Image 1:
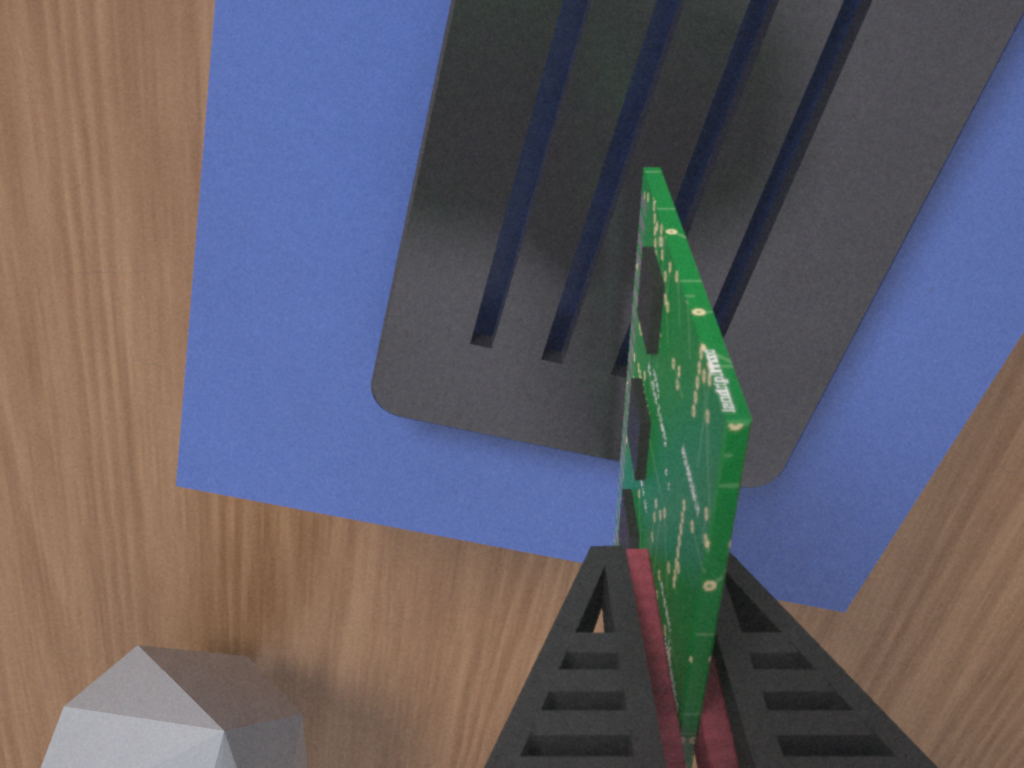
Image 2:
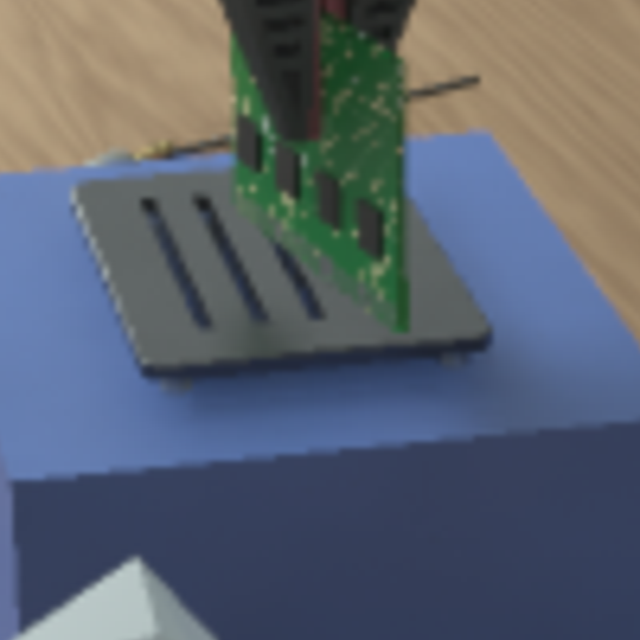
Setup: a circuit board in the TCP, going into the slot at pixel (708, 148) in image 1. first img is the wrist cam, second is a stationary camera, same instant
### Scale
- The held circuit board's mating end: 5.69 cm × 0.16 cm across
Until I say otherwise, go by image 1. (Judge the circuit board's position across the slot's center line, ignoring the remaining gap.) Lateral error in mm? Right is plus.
-16 mm
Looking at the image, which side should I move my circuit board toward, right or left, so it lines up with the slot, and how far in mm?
Right, 16 mm
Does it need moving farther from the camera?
No.
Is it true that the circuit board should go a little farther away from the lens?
No
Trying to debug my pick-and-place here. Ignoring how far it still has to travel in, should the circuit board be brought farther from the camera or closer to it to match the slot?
Closer
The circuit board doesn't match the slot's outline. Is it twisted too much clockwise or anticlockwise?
anticlockwise
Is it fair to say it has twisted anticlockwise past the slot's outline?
Yes
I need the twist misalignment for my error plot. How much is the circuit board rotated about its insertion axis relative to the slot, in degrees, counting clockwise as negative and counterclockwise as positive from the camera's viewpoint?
14°
